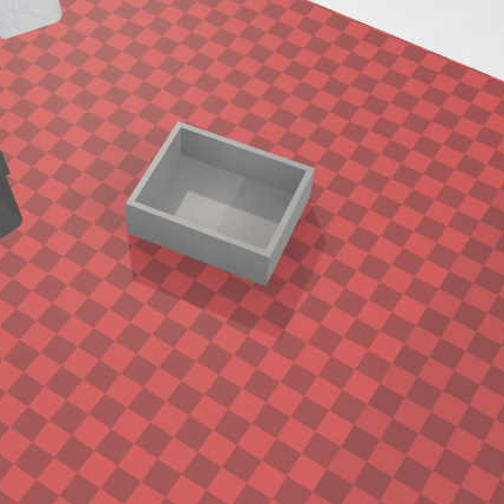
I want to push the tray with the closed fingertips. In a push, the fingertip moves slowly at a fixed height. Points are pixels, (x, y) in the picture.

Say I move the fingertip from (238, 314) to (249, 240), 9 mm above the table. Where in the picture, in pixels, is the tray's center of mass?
(219, 204)

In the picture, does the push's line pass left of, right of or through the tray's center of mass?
Right of it

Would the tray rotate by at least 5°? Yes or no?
Yes
